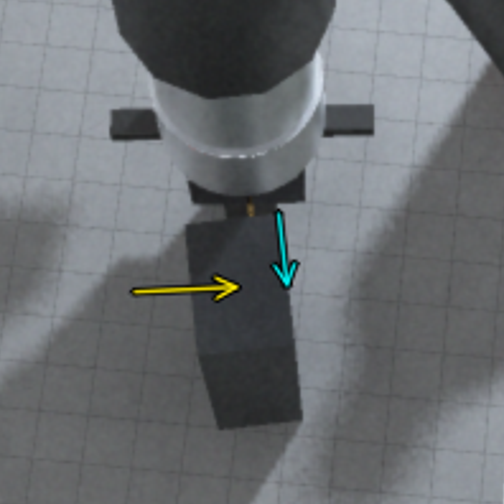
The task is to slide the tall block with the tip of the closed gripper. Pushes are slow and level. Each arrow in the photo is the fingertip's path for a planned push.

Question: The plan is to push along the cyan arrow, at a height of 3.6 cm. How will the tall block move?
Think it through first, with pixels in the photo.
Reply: The push goes from (278, 213) to (286, 284).
In the photo, it goes mostly down.
The center of mass is at (247, 328). Projected to the push's height, it's at (249, 338).
The push's line passes right of the center of mass.
Pushing down, right of the center of mass, turns it clockwise.
Answer: It slides, and turns clockwise by about 5° (seen from above).
